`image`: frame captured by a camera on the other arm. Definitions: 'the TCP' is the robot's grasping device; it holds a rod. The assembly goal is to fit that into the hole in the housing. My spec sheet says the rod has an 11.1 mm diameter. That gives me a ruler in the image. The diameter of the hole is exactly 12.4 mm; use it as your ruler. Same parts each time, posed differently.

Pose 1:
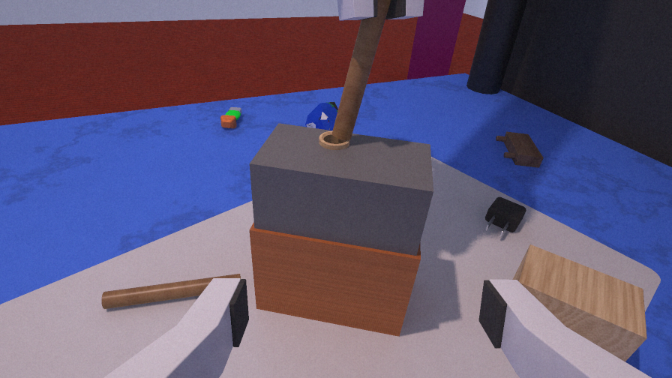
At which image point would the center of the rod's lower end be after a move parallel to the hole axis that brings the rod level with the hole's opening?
(341, 137)

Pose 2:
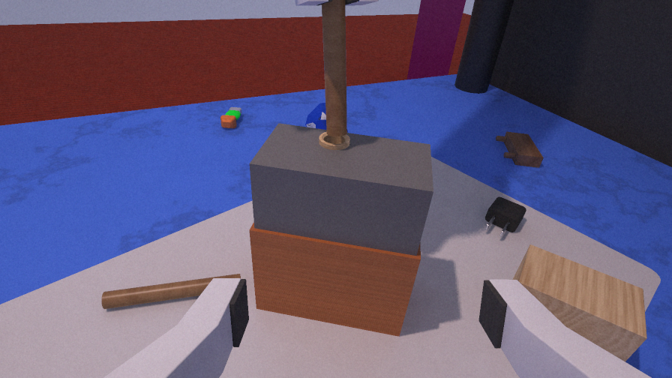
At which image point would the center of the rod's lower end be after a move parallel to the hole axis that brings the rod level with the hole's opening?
(336, 141)

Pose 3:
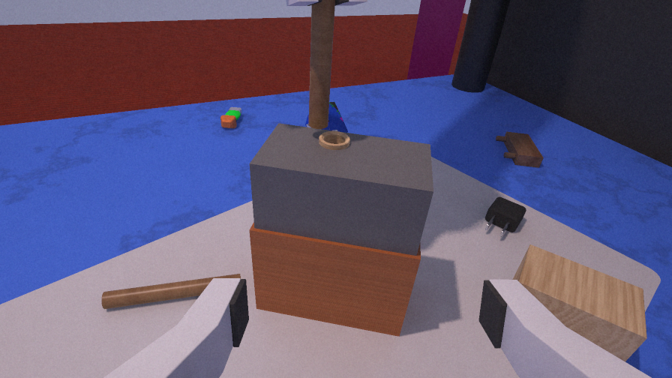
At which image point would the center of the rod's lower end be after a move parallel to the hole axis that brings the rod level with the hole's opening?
(318, 131)
